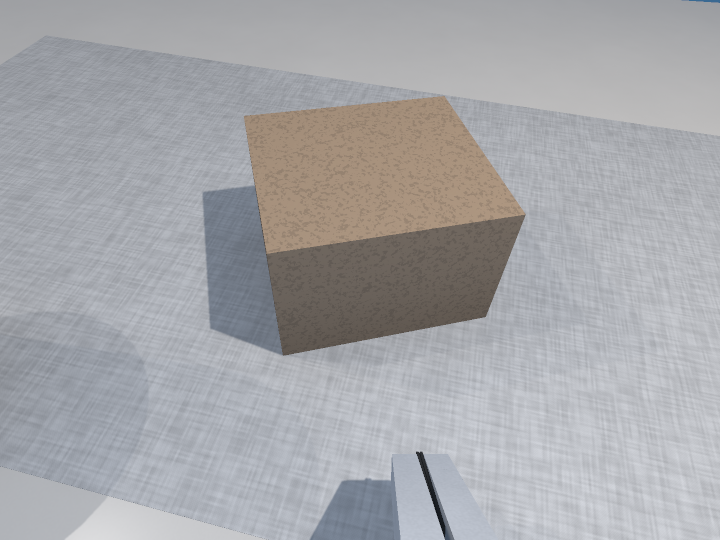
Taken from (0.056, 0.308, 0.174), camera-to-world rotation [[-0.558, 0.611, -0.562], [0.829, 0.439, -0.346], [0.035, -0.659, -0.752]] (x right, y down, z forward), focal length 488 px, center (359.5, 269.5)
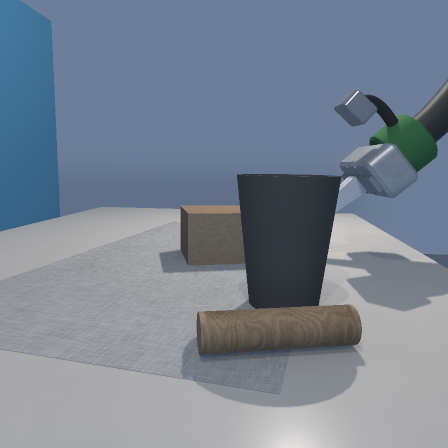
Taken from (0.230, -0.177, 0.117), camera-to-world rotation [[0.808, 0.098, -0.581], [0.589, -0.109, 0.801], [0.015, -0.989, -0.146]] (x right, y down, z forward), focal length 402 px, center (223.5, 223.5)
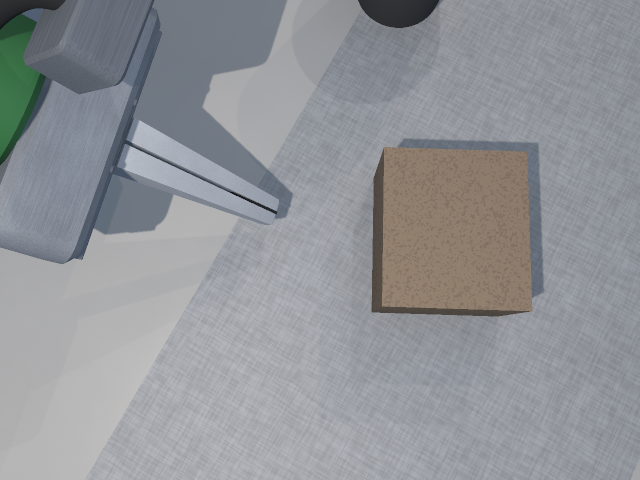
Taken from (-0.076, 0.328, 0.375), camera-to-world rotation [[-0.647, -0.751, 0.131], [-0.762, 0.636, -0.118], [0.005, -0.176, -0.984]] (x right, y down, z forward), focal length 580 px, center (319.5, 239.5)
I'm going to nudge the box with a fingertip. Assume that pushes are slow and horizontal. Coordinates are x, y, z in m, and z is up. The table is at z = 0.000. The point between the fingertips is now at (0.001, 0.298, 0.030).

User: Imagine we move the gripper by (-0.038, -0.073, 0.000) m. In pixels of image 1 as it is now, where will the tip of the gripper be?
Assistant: (303, 275)

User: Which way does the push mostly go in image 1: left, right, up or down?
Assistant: up

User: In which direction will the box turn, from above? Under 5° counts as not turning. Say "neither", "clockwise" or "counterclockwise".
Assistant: clockwise
